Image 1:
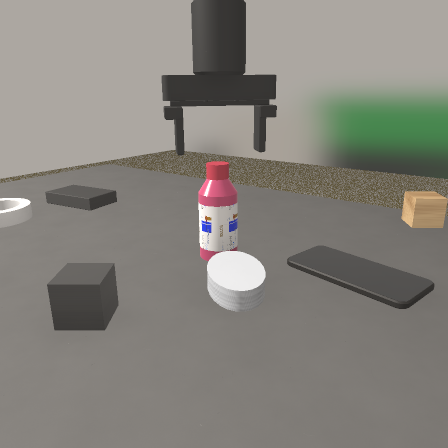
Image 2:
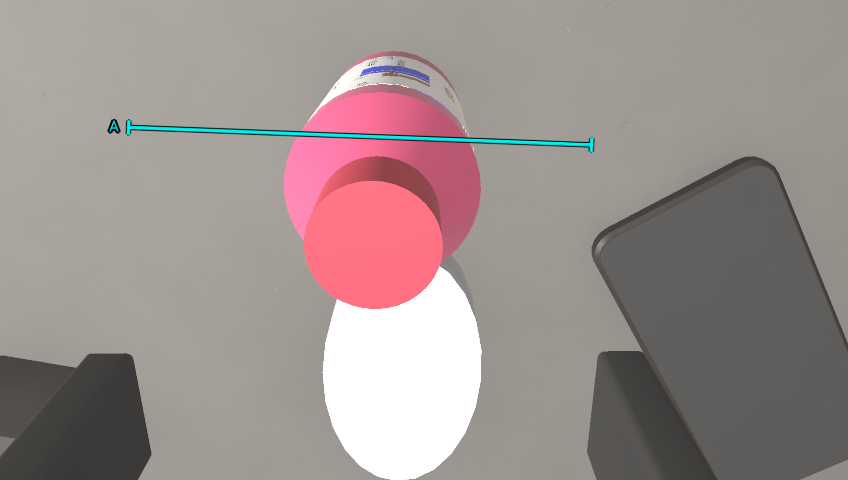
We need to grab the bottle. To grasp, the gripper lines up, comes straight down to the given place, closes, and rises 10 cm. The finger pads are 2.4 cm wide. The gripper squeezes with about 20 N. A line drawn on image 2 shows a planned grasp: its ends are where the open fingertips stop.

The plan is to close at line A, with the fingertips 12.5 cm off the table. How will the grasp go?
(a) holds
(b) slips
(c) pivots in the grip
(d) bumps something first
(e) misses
e
